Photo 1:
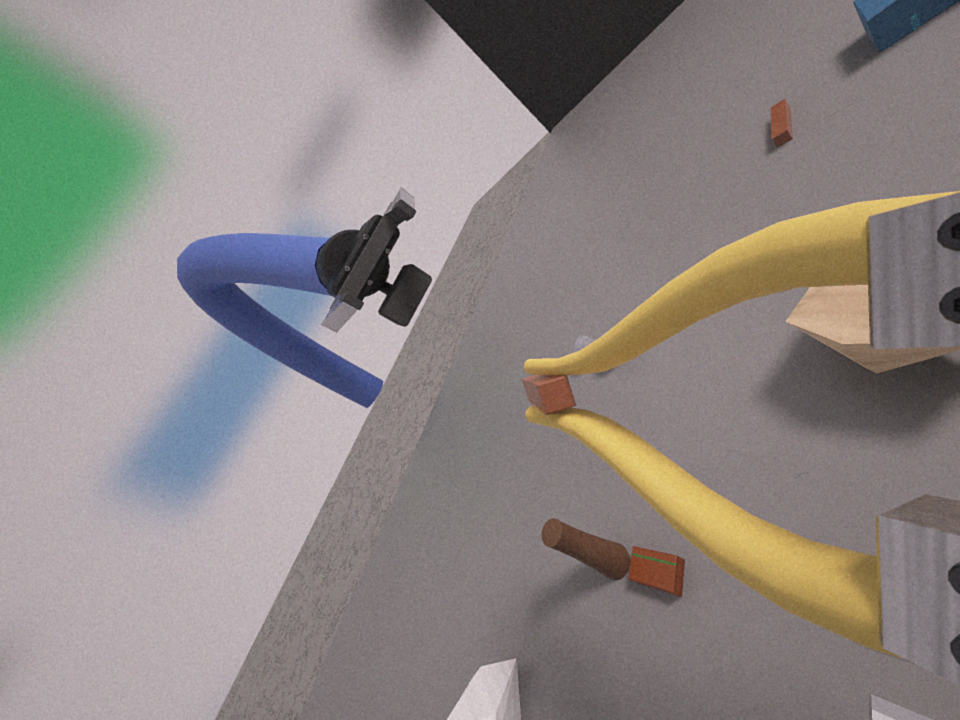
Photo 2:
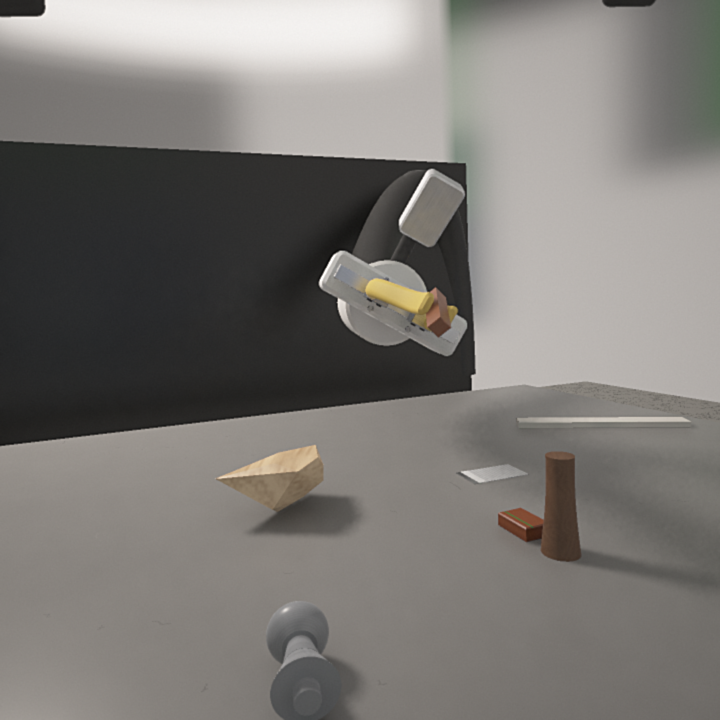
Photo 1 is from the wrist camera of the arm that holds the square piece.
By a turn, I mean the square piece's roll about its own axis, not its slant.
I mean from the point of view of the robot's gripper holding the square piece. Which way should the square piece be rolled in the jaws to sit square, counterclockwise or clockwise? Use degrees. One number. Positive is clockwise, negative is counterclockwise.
15

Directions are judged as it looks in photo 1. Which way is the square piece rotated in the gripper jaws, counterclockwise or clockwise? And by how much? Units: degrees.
15° counterclockwise
